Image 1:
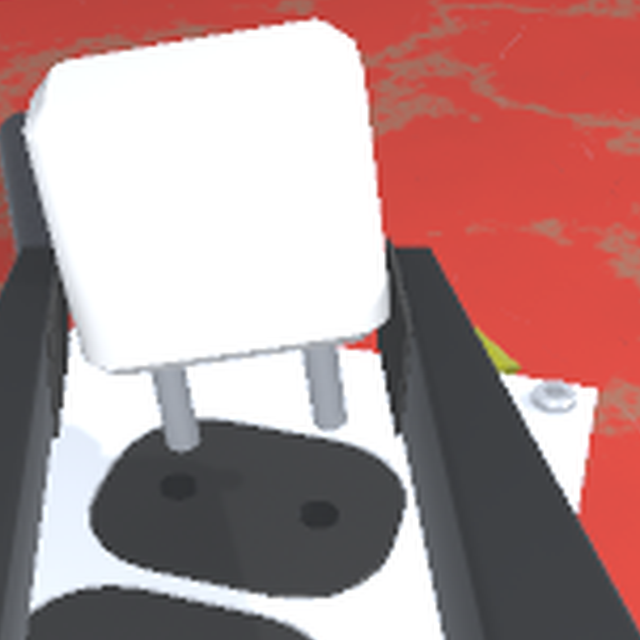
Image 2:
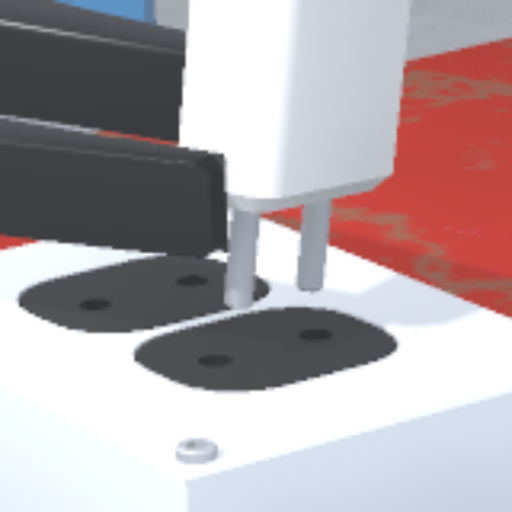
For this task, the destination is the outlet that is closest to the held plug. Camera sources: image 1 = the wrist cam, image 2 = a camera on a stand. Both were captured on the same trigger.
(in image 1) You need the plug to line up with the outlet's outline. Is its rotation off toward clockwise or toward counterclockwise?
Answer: It's off toward counterclockwise.
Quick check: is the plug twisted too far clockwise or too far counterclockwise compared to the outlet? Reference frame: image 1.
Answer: counterclockwise
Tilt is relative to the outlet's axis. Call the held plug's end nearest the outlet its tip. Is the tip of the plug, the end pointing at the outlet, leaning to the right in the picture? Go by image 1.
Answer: Yes
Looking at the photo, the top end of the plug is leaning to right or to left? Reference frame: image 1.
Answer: left
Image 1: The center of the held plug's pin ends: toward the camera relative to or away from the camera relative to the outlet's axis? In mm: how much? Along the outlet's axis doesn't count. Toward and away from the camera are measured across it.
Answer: 2.7 mm away
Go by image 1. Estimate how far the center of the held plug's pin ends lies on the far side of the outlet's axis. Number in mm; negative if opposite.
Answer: +2.7
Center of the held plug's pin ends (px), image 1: (257, 433)
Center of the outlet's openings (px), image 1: (247, 500)
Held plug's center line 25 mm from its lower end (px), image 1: (225, 267)
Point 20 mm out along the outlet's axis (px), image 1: (245, 377)
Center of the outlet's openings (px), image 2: (266, 347)
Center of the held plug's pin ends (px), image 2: (273, 298)
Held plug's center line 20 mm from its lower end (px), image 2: (286, 168)
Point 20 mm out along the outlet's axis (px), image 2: (264, 222)
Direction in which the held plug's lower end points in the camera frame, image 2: [-0.07, 0.92, 0.39]
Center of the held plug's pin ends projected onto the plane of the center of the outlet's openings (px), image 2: (274, 353)
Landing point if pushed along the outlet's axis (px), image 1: (258, 486)
